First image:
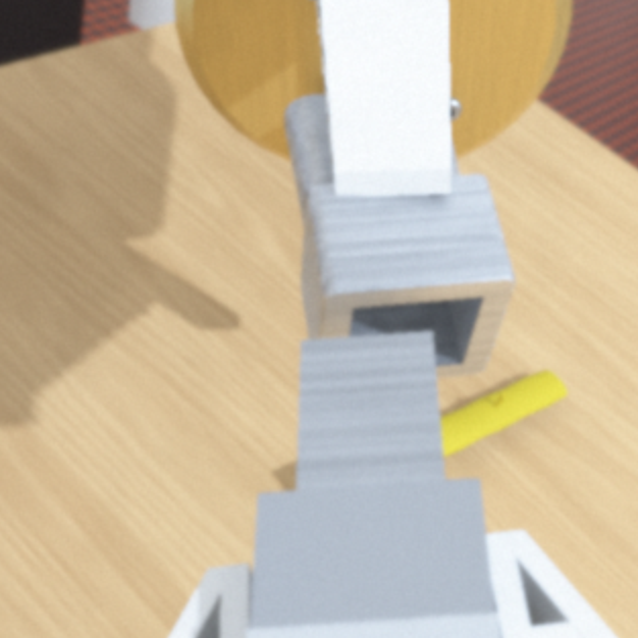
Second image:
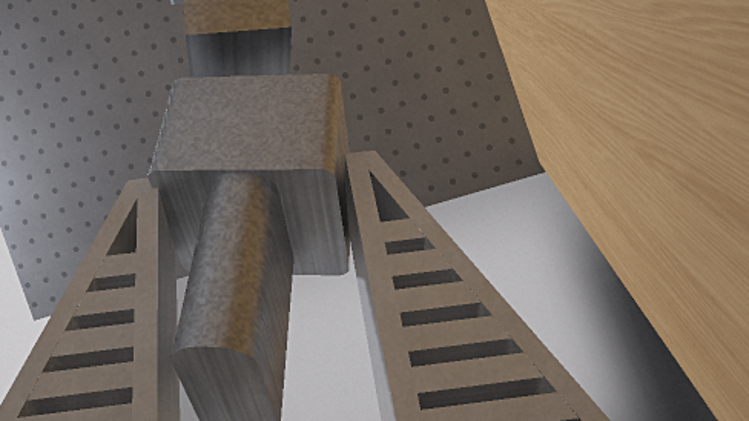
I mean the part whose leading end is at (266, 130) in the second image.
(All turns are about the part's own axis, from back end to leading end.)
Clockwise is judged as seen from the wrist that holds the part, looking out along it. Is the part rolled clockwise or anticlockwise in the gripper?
Anticlockwise
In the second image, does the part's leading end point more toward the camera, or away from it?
Away
